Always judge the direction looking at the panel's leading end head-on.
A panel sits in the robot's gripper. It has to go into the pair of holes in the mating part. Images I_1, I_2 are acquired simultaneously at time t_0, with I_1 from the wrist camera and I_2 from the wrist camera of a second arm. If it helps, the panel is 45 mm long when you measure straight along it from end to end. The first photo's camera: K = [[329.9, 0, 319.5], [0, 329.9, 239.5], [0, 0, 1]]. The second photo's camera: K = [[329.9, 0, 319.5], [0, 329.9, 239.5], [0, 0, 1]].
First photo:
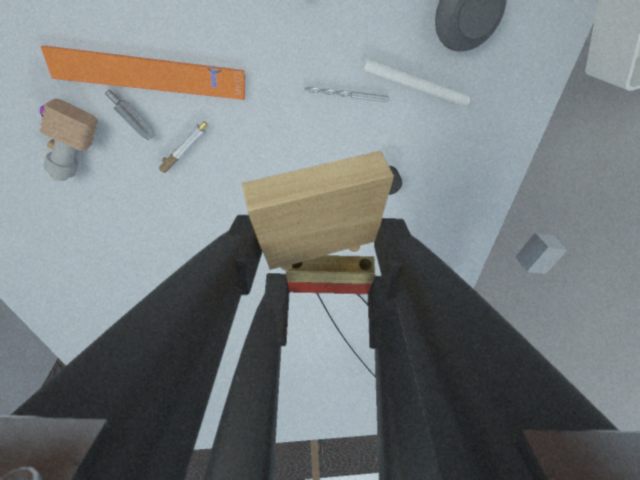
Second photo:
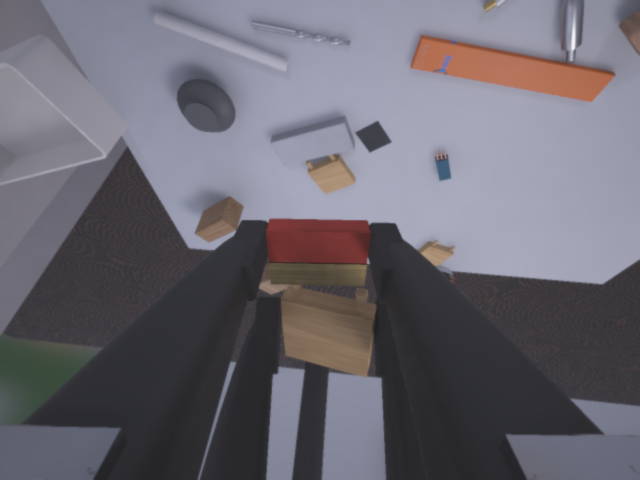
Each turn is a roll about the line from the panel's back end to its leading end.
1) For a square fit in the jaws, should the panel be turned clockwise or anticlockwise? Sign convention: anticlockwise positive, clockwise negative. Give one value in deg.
17
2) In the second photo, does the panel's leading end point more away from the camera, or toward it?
Toward
